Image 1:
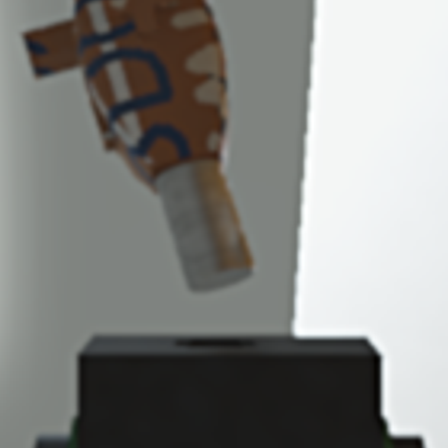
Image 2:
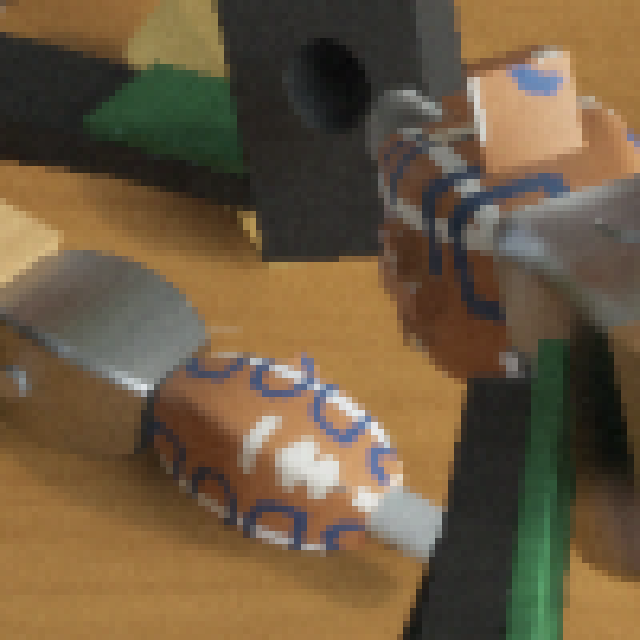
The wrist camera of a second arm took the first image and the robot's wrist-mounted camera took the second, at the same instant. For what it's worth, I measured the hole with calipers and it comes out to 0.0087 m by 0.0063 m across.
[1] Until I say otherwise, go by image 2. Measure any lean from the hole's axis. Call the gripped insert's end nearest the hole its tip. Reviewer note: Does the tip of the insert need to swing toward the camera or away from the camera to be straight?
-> The tip needs to swing 25.1° toward the camera.

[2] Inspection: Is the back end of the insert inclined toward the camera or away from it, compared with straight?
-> The back end is inclined 25.1° toward the camera.

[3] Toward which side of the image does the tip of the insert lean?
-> Left

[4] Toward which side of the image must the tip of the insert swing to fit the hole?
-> Right

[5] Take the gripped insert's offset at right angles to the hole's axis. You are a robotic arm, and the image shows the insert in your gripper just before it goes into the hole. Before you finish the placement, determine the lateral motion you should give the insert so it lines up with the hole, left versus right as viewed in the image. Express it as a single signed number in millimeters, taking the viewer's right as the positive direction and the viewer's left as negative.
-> -6.2 mm
